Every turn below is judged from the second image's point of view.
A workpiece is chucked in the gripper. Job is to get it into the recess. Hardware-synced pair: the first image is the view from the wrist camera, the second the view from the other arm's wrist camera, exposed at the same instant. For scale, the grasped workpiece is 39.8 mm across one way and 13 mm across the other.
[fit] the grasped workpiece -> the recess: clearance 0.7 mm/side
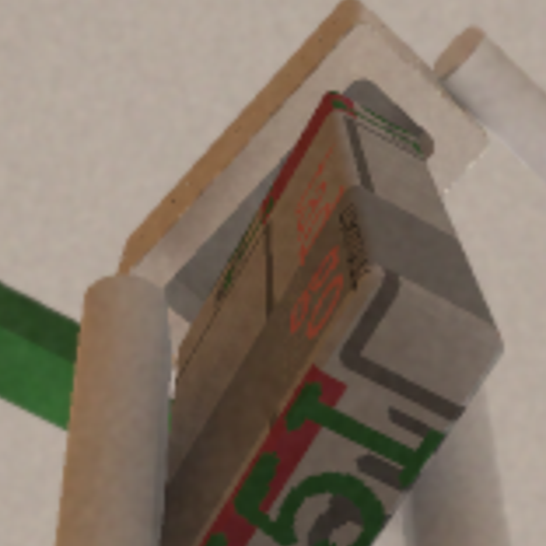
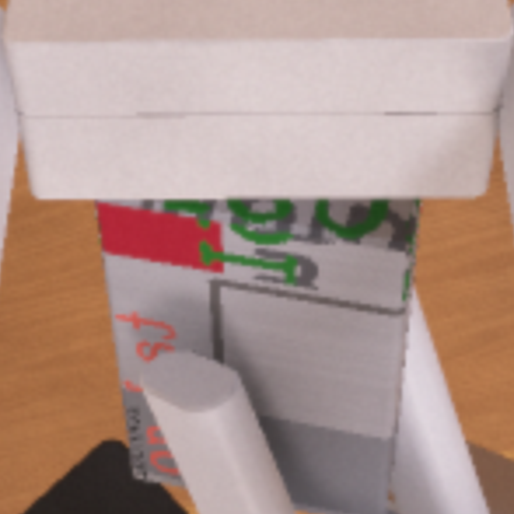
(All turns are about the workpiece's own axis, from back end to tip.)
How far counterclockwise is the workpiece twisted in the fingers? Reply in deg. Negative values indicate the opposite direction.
30
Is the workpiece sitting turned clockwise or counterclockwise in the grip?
counterclockwise
